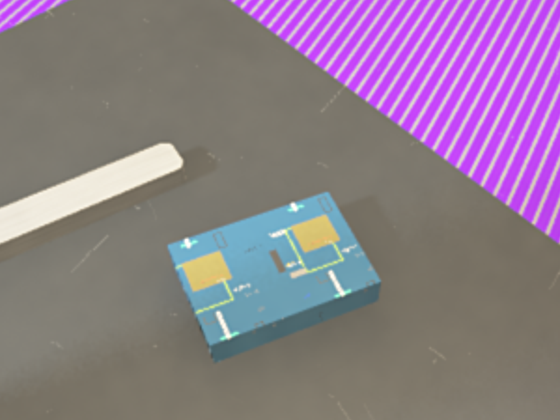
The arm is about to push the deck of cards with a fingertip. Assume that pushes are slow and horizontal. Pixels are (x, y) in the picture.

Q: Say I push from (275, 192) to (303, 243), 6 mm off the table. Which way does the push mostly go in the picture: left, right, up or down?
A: down

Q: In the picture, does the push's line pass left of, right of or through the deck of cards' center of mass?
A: Right of it

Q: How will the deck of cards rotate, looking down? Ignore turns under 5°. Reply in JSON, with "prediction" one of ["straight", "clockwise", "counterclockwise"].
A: {"prediction": "clockwise"}
